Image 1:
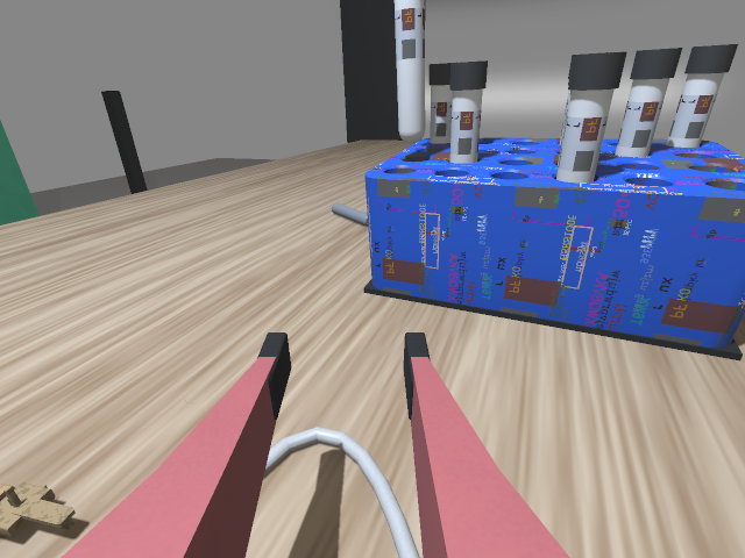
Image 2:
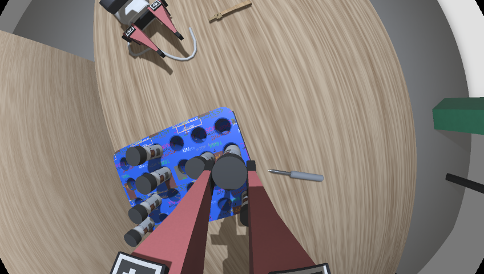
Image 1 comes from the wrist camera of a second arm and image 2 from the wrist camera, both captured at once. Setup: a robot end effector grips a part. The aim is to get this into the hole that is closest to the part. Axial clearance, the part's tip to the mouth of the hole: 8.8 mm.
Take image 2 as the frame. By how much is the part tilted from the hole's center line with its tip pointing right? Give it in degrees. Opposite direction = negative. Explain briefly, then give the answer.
Tip at [233, 151]
50 mm back along its center line: [231, 160]
If it were straight, that would be at [229, 158]
The difference has a component of 2.0 px right
At about 1.28 px/mm, that's 2.0 / 1.28 = 1.6 mm
Its rear end leans asin(1.6 / 50) = 2° that way, so its tip points left
Answer: -2
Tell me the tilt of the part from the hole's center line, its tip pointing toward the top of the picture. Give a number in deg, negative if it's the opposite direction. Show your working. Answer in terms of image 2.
Tip at [233, 151]
50 mm back along its center line: [231, 160]
If it were straight, that would be at [229, 158]
The difference has a component of 1.2 px toward the bottom of the picture
At about 1.26 px/mm, that's 1.2 / 1.26 = 1.0 mm
Its rear end leans asin(1.0 / 50) = 1° that way, so its tip points toward the top of the picture
Answer: 1
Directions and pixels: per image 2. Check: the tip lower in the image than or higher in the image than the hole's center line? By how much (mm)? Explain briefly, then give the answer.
Tip at [233, 151], hole at [231, 151]
Gap along the axis ≈ 8.8 mm
Pushed straight in, it lands at [233, 150]
Its miss has a component of 0.6 px toward the top of the picture
Scale that way ≈ 0.88 px/mm
Offset = 0.6 / 0.88 = 0.7 mm
Answer: 0.7 mm higher
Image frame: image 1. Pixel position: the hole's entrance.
[416, 158]
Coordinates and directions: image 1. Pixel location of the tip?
[412, 143]
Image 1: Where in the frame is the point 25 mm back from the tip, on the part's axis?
[411, 98]
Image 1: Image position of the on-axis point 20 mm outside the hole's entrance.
[416, 124]
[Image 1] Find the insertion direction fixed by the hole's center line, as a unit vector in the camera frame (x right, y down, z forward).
[0.06, 0.87, 0.49]
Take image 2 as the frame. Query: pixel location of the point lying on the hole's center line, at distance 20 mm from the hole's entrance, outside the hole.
[230, 153]
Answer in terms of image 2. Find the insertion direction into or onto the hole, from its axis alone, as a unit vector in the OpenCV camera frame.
[0.00, -0.03, 1.00]
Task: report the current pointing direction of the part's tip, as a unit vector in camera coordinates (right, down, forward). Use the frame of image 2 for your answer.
[-0.03, -0.05, 1.00]
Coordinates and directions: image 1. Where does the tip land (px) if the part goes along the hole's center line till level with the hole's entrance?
[412, 157]
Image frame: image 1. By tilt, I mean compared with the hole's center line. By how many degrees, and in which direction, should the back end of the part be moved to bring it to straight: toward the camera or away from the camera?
2°, toward the camera
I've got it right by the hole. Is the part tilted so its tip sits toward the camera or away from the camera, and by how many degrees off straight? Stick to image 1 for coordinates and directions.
Tip toward the camera, 2°
